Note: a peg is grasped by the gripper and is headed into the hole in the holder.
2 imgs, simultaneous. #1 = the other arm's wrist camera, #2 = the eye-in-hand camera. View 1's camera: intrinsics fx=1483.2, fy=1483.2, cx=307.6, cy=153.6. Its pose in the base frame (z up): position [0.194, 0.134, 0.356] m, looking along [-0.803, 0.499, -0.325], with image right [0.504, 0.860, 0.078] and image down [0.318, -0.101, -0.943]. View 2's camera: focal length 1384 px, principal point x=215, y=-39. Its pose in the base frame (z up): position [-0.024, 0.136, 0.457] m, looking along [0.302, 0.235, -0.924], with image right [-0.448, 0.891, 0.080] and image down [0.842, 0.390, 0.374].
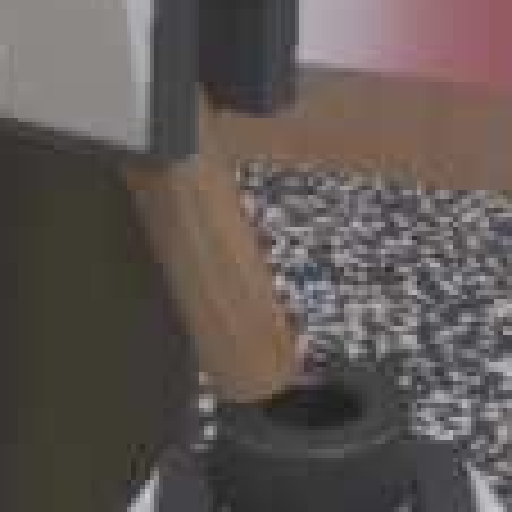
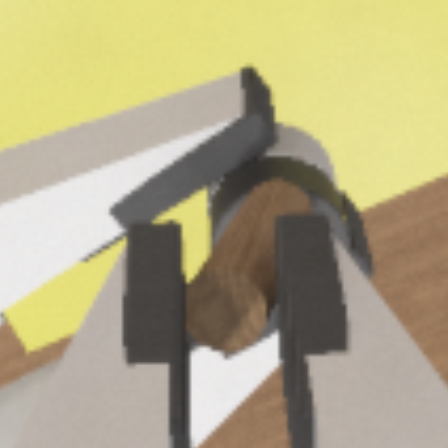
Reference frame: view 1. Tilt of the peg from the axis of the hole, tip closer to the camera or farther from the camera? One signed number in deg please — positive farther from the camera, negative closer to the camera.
5
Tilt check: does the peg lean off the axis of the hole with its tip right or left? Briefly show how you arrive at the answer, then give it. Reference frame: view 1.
Tip at x=256, y=373
20 mm back along its center line: x=197, y=220
If it were straight, that would be at x=251, y=205
The difference has a component of 53.6 px left
At about 9.42 px/mm, that's 53.6 / 9.42 = 5.7 mm
Its back end leans asin(5.7 / 20) = 17° that way, so its tip points right
So: right
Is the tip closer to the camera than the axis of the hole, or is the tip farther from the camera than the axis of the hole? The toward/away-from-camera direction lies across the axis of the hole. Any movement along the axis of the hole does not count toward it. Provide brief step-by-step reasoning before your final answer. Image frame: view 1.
View 1: tip at x=256, y=373, hole at x=313, y=401
View 2: tip at x=278, y=214, hole at x=280, y=250
Let g be the gap along the axis, d the offset away from view 1's camera, and s the offset to the right in view 1
s ≈ -6.2 mm
In view 1 it looks 3.2 mm out along the axis: 0.88 g + 0.48 d + 0.01 s = 3.2
In view 2 it looks 0.4 mm across the axis (right is positive): 0.89 d + 0.45 s = 0.4
Solving: g = 1.8 mm, d = 3.6 mm
So: farther
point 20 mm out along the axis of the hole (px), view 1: x=310, y=231
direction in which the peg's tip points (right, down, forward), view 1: [0.30, 0.87, 0.40]
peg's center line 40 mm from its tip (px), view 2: x=224, y=310
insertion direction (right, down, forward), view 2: [-0.03, -0.30, 0.95]
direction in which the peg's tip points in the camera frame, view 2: [0.21, -0.12, 0.97]
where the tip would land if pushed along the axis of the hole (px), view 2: x=277, y=209
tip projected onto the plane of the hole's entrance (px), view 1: x=256, y=387
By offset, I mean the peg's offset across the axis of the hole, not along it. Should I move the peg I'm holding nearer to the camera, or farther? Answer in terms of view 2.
I should move it farther.
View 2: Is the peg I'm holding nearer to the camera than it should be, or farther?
It's nearer than it should be.
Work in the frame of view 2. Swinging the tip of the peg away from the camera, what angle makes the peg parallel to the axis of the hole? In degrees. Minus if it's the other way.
-13
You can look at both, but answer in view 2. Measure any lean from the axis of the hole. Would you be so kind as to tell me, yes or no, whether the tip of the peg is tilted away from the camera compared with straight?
Yes
